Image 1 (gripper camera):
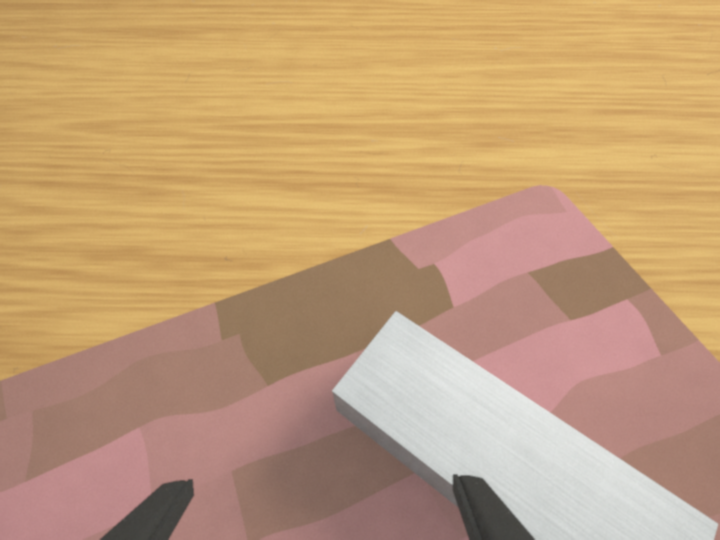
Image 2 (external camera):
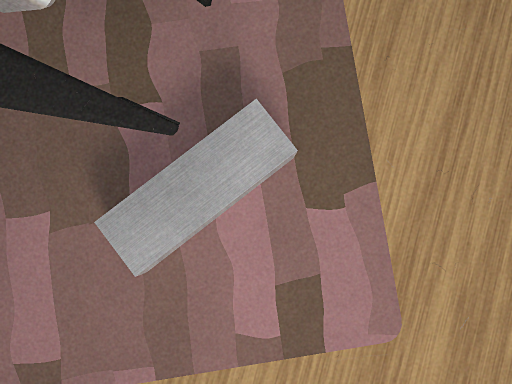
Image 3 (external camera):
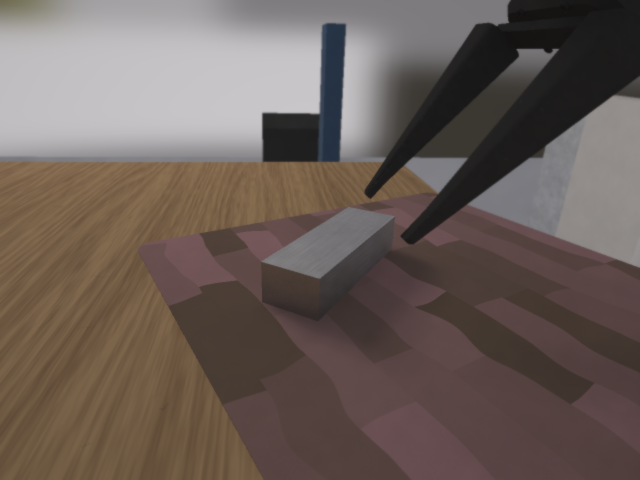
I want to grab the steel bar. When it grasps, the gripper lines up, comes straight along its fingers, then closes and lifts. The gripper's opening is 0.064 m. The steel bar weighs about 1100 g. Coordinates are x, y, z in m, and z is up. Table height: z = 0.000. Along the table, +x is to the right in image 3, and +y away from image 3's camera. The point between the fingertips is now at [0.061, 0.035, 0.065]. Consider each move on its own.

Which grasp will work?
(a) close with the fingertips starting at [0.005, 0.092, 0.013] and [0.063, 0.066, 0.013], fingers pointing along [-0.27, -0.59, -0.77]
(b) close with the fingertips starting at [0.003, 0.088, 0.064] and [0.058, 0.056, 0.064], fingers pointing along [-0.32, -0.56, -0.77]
(a)
